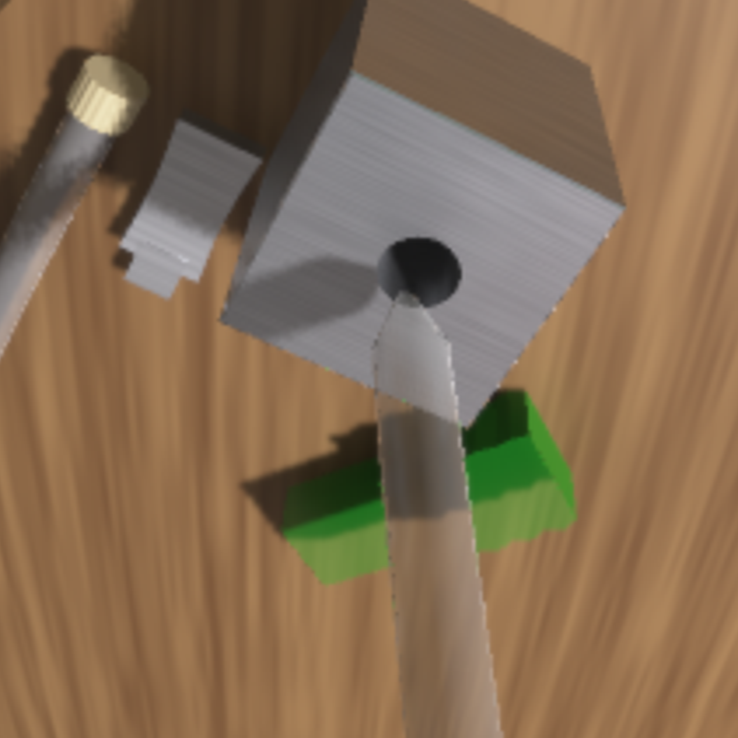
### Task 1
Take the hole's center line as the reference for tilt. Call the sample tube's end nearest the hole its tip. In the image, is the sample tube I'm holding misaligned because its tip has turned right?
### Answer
No

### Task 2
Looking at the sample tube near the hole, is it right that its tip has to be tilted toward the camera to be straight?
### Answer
No

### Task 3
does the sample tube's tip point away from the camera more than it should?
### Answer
no

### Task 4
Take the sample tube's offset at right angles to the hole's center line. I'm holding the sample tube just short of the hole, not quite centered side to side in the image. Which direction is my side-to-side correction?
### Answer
Rightward.

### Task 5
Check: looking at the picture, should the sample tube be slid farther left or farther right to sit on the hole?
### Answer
Farther right
